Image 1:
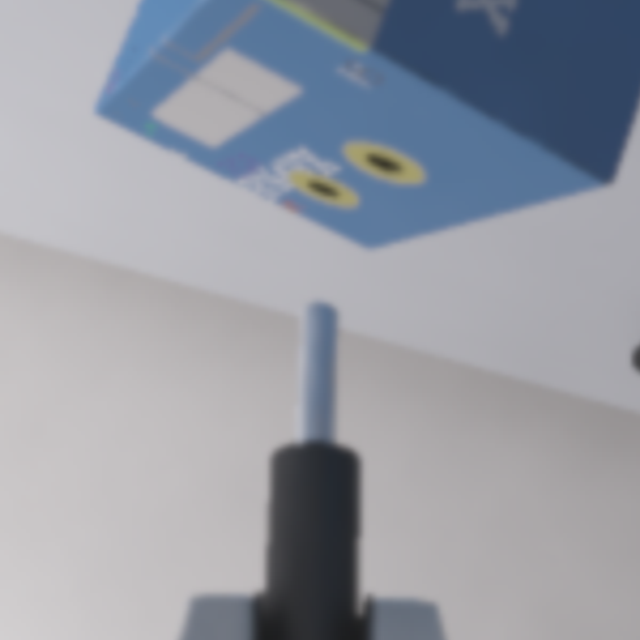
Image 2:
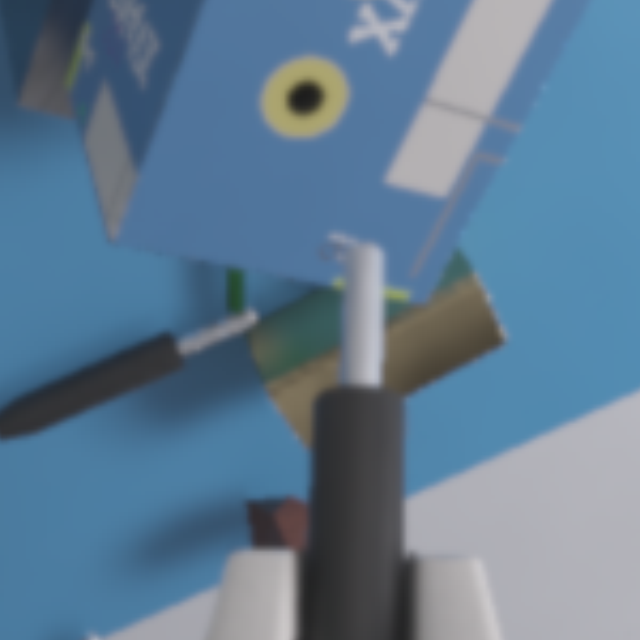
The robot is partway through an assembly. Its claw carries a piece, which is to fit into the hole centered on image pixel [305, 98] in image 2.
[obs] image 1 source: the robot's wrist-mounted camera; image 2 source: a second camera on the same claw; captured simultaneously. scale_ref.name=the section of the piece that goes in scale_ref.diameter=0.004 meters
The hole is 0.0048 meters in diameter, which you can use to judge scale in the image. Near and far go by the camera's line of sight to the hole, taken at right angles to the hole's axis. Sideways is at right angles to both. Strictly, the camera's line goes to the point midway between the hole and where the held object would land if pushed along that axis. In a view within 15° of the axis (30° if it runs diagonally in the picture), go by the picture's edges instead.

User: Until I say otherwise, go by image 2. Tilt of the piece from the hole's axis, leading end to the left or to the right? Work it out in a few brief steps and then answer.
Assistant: Leading end at (363, 250)
30 mm back along its center line: (356, 522)
If it were straight, that would be at (469, 447)
The difference has a component of 140.3 px to the left
At about 11.26 px/mm, that's 140.3 / 11.26 = 12.5 mm
Its rear end leans asin(12.5 / 30) = 25° that way, so its leading end points to the right
=> right
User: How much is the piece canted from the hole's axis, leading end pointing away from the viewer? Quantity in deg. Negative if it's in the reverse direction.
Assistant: -12
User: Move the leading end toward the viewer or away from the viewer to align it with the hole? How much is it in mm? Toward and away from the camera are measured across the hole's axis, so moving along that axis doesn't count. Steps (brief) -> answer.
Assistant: Image 2: leading end at (363, 250), hole at (305, 98)
Image 1: leading end at (319, 308), hole at (384, 163)
Let g be the gap along the axis, d the offset away from image 2's camera, and s the offset to the right in image 2
s ≈ -2.4 mm
In image 2 it looks 16.4 mm out along the axis: 0.53 g + 0.85 d + 0.01 s = 16.4
In image 1 it looks 16.6 mm out along the axis: 0.94 g - 0.3 d + 0.16 s = 16.6
Solving: g = 20.2 mm, d = 6.7 mm
=> 6.7 mm toward
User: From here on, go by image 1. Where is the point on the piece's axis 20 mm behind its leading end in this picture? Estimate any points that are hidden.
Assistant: (315, 479)
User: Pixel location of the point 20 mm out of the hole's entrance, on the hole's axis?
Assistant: (325, 322)
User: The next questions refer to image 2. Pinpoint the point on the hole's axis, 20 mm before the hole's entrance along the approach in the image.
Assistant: (358, 192)
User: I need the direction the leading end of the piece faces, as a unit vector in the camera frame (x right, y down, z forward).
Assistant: [0.01, -0.86, 0.50]
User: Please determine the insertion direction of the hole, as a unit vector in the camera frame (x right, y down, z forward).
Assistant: [-0.32, -0.61, 0.72]
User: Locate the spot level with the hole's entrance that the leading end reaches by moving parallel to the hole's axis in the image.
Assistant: (310, 152)
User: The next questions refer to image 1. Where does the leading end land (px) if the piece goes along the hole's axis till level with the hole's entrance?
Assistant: (383, 139)
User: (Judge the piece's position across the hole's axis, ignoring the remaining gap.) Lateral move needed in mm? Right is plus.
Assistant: 1.1 mm
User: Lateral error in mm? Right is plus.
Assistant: -1.1 mm
